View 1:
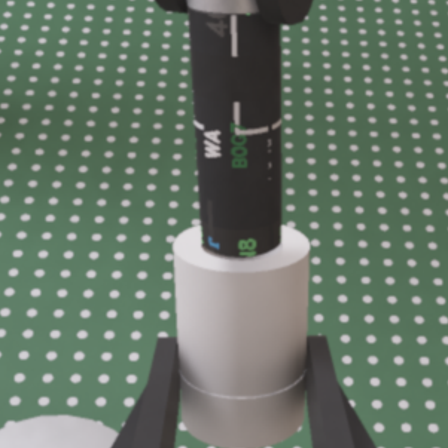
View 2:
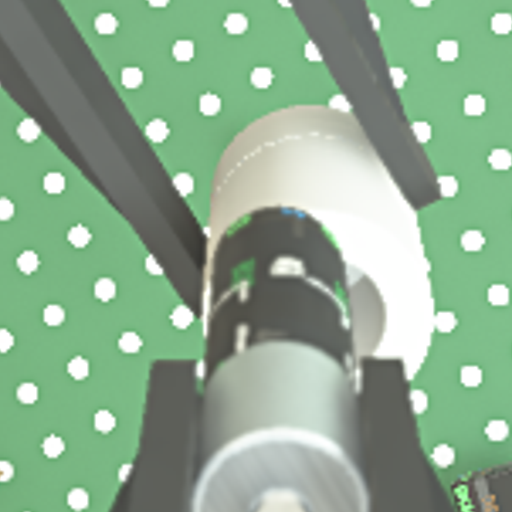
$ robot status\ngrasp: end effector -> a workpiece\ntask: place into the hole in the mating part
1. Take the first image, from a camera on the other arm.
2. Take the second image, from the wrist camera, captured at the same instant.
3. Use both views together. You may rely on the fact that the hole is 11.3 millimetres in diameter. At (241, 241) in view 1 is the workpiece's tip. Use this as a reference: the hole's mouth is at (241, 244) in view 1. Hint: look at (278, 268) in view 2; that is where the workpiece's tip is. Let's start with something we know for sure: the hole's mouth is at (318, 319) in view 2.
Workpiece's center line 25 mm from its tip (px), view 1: (235, 45)
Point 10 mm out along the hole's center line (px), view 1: (241, 174)
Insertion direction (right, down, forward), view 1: [-0.04, 0.88, 0.48]
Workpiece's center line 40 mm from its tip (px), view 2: (280, 484)
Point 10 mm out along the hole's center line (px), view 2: (321, 371)
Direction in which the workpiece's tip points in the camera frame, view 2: [-0.09, -0.36, 0.93]
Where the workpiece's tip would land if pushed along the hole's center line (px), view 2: (278, 253)
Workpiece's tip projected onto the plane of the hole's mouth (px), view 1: (242, 263)
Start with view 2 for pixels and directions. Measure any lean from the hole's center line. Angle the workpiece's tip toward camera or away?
toward
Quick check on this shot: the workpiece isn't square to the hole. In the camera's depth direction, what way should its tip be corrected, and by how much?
Toward the camera, 2.9°
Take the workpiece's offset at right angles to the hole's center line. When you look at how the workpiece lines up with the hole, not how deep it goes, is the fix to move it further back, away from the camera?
Yes
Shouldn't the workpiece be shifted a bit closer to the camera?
No
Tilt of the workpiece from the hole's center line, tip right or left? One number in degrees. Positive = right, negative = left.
0.1
